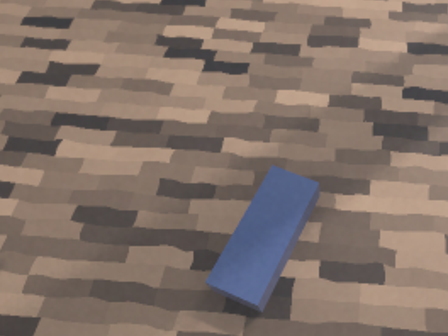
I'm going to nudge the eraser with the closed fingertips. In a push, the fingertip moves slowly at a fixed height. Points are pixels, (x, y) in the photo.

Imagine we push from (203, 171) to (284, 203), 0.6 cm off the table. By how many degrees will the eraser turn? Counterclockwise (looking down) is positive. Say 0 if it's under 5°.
-27
